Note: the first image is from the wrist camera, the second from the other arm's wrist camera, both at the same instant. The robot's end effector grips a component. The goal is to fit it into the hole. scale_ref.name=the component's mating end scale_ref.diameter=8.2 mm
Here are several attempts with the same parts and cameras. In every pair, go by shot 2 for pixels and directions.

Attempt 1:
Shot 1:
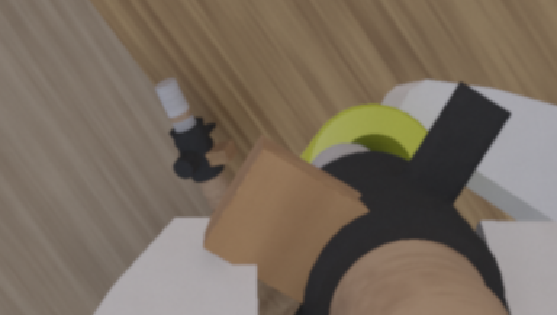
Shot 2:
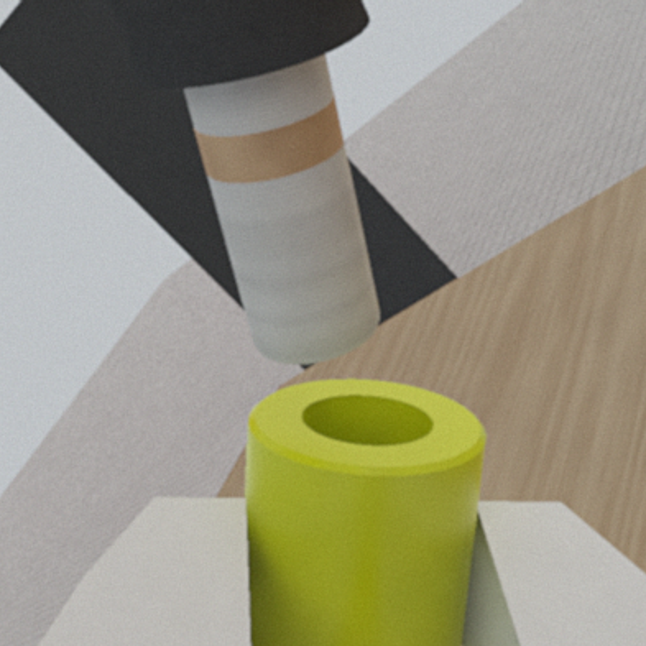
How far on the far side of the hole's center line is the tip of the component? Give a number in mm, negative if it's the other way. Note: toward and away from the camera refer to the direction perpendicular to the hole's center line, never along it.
2.2

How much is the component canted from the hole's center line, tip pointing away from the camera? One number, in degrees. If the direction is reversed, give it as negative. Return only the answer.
11

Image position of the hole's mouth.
[367, 419]

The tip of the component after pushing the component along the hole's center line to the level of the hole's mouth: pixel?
[313, 402]

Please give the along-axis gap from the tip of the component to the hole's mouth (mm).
4.8

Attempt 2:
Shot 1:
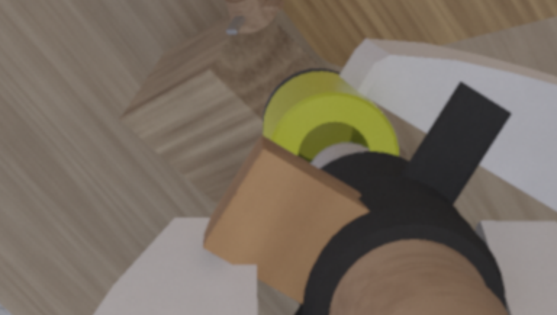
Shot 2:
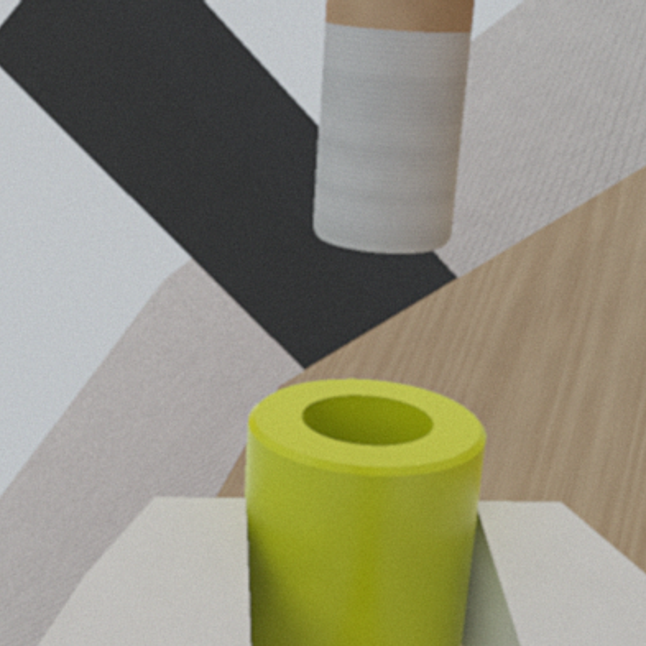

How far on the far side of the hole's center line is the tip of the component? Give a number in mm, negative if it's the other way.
0.0

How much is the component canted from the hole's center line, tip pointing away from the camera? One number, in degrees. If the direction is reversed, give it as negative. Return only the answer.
0

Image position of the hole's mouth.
[367, 419]

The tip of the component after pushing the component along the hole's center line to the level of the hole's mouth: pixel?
[367, 419]

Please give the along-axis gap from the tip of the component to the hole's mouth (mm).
11.7

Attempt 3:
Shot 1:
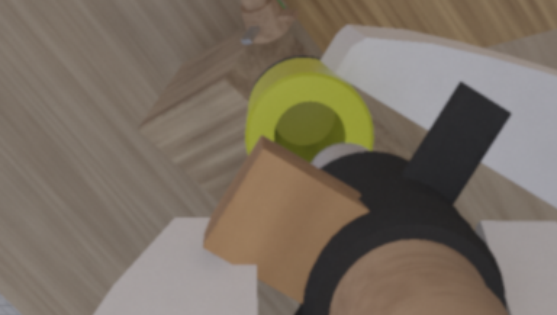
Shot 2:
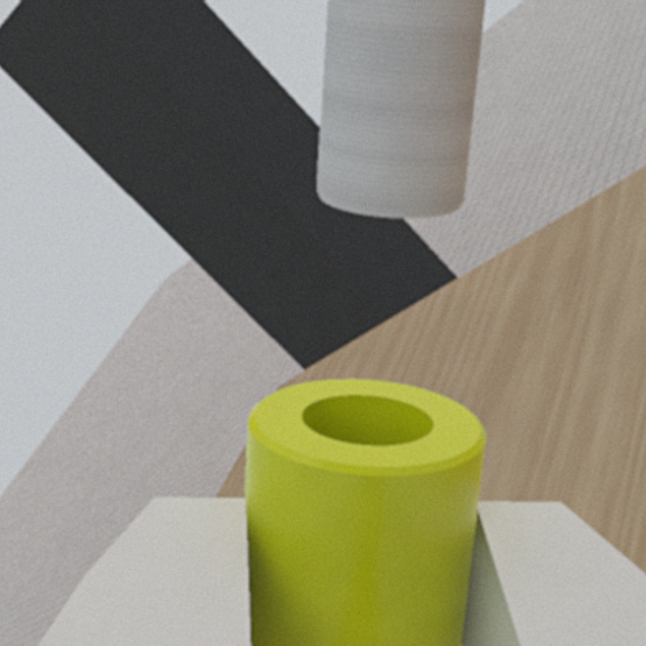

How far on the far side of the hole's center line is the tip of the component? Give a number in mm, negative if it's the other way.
-3.7

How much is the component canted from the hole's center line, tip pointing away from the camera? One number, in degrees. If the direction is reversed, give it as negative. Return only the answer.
2

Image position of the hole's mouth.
[367, 419]

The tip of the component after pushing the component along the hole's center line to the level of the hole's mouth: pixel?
[370, 442]

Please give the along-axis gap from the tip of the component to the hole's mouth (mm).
14.7

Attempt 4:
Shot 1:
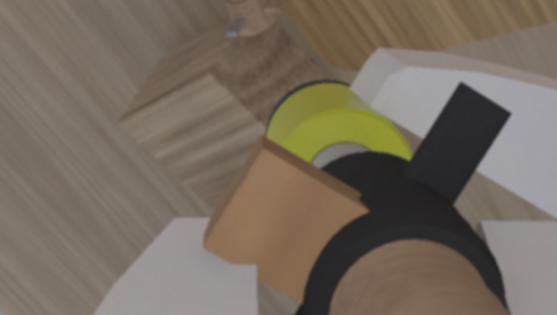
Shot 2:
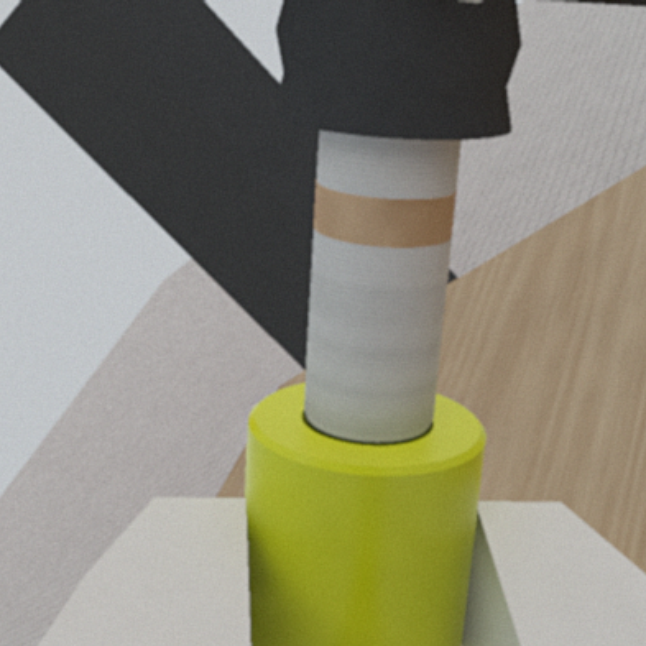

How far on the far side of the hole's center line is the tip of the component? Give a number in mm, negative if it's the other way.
0.0

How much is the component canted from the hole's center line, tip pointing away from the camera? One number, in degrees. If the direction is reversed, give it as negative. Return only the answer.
0

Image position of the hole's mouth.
[367, 419]

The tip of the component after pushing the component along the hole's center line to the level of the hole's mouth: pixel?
[368, 419]

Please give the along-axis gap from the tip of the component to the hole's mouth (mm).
0.2

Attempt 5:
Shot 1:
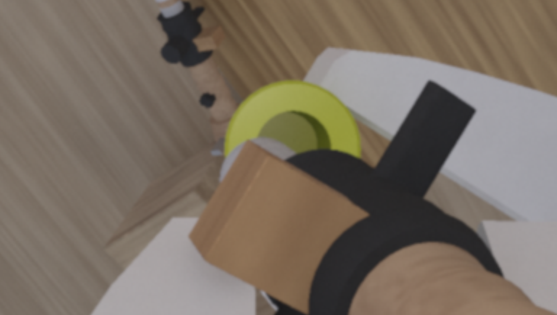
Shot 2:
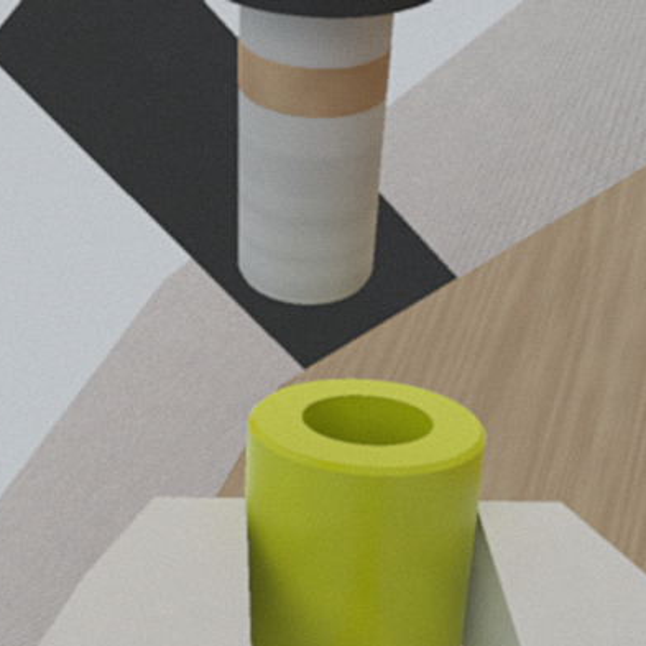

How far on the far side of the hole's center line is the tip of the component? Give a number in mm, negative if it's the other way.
1.7

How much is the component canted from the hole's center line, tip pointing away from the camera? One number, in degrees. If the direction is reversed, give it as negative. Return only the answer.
18

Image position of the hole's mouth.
[367, 419]

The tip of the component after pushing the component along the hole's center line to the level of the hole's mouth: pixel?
[297, 404]

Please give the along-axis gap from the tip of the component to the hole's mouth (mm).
9.1

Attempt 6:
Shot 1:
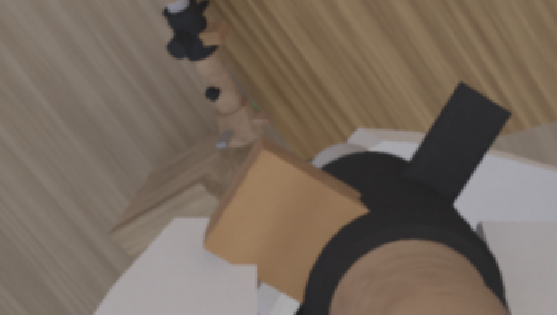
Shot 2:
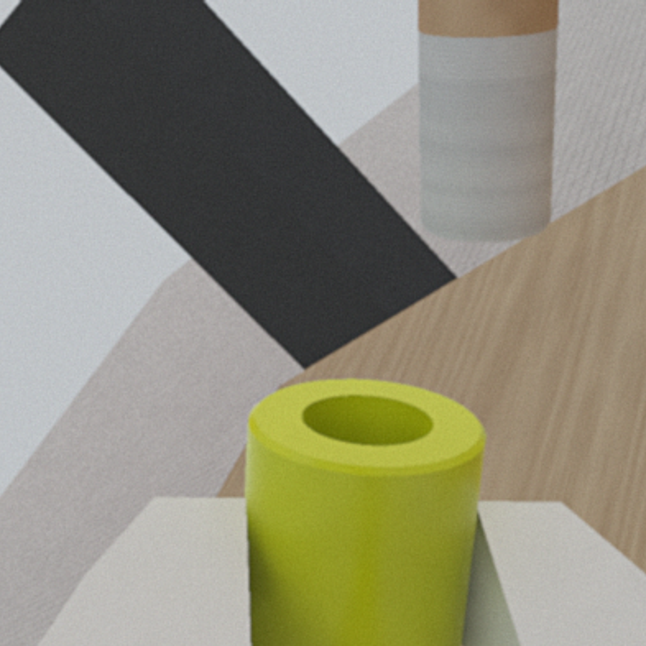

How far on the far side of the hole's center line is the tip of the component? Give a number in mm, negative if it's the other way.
5.4

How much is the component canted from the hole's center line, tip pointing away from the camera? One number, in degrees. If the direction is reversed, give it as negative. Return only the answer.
4

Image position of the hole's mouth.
[367, 419]

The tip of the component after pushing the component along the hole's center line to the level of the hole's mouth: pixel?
[466, 397]

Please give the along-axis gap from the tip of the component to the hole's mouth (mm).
11.8
